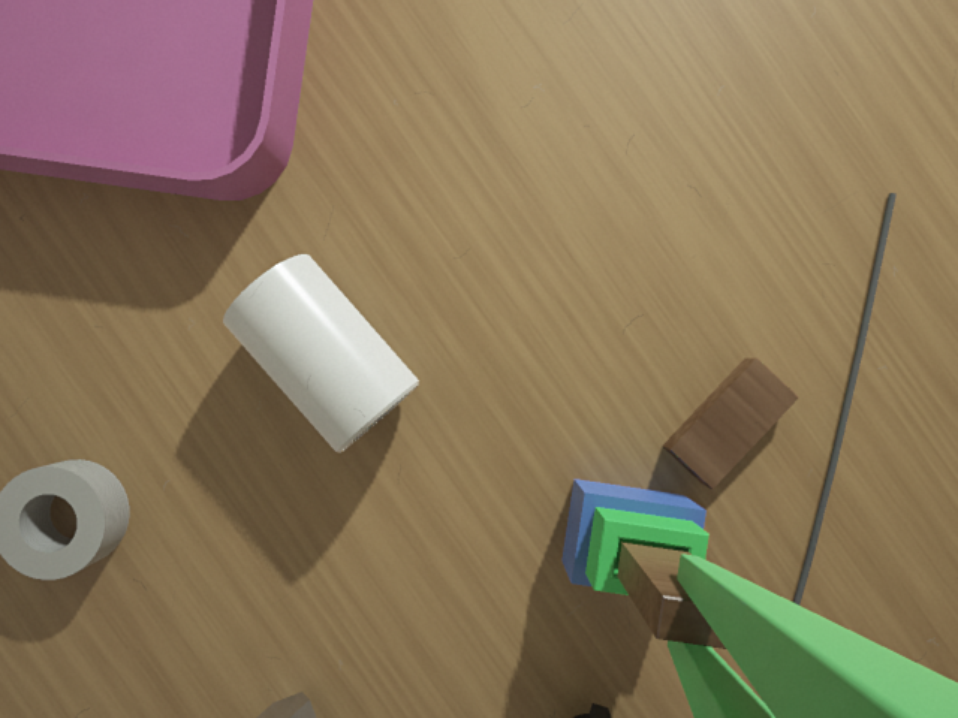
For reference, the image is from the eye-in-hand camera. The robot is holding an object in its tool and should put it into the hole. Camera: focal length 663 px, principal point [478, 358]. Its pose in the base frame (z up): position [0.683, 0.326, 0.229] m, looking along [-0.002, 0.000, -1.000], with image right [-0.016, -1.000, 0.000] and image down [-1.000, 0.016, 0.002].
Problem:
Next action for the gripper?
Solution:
It's lined up and straight, so push it straight in.
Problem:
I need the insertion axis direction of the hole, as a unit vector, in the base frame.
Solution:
[0.00, 0.00, -1.00]
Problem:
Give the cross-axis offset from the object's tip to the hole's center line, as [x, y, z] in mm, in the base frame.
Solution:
[-0.3, -0.3, 0.0]
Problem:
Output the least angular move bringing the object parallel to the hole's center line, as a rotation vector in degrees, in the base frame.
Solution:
[0, 0, 0]
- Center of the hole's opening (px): [651, 562]
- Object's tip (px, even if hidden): [652, 564]
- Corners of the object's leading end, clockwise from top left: [623, 543], [687, 553], [682, 584], [618, 574]
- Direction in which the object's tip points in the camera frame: [0.00, 0.00, 1.00]
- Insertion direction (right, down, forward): [0.00, 0.00, 1.00]
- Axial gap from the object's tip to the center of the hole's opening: 2.2 mm
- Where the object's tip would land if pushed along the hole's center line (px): [650, 561]
